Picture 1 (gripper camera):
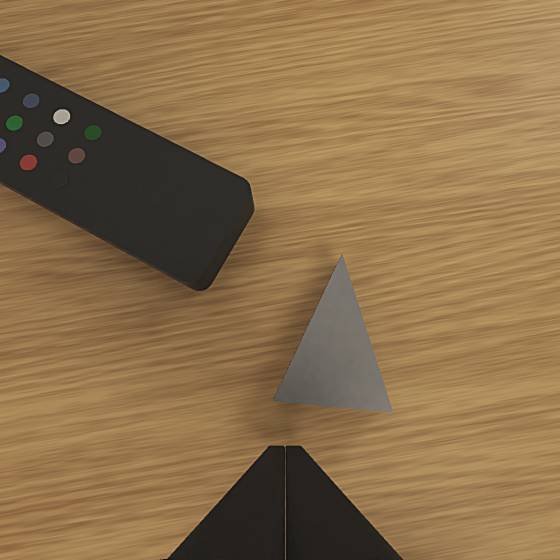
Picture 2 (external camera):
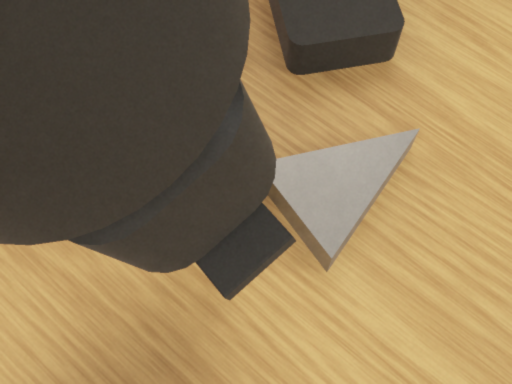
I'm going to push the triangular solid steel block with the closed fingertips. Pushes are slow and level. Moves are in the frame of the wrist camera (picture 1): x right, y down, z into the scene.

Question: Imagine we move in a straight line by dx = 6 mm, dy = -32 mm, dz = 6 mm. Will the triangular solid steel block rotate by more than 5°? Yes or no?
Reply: Yes

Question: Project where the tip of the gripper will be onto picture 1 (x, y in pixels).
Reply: [298, 364]

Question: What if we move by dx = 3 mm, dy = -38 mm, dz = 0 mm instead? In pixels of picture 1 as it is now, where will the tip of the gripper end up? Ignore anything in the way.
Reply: [294, 350]

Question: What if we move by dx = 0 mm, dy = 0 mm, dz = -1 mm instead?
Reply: [285, 450]

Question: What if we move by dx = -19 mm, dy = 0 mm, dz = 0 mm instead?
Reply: [235, 449]

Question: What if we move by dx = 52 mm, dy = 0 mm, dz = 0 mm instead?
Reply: [418, 449]
